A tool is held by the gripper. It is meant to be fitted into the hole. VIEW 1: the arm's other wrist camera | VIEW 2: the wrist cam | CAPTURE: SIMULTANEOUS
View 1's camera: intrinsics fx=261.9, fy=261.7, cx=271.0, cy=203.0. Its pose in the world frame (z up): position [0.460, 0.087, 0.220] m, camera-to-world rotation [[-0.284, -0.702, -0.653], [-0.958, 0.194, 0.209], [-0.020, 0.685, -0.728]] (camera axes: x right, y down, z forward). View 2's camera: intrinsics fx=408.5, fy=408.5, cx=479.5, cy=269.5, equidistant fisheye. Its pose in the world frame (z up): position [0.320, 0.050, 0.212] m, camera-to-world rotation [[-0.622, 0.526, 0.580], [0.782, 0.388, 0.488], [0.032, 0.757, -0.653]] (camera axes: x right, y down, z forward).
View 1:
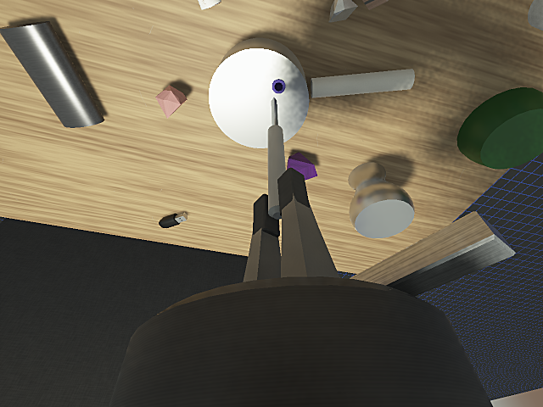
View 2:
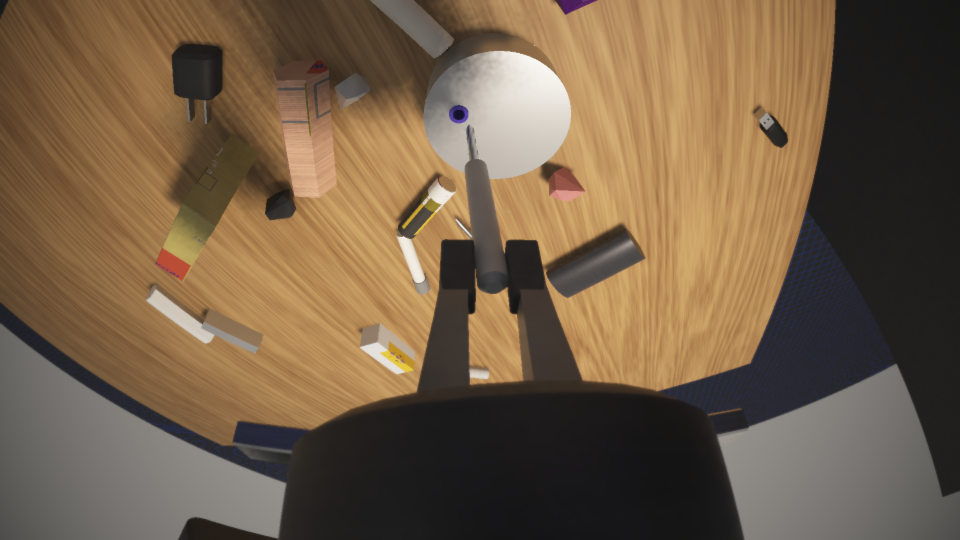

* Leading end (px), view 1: (273, 97)
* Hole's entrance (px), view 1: (278, 86)
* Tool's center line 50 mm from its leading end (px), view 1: (275, 140)
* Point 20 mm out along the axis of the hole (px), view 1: (278, 98)
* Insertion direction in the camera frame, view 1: [0.02, -0.69, 0.73]
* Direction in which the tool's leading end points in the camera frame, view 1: [-0.01, -0.75, 0.66]
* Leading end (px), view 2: (468, 125)
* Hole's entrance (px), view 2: (458, 115)
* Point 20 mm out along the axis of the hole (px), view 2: (458, 135)
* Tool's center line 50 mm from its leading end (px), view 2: (477, 180)
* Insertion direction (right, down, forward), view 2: [-0.03, -0.76, 0.65]
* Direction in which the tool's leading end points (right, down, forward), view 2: [-0.09, -0.70, 0.71]
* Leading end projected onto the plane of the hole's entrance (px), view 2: (468, 115)
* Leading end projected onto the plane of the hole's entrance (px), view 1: (274, 92)
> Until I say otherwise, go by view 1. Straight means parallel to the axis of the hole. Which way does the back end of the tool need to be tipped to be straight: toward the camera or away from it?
The back end needs to be tipped toward the camera.
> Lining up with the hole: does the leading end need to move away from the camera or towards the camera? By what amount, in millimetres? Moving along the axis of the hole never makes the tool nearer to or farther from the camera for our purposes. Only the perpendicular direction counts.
Towards, 3.7 mm
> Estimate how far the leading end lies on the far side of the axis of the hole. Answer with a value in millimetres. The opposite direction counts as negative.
3.7
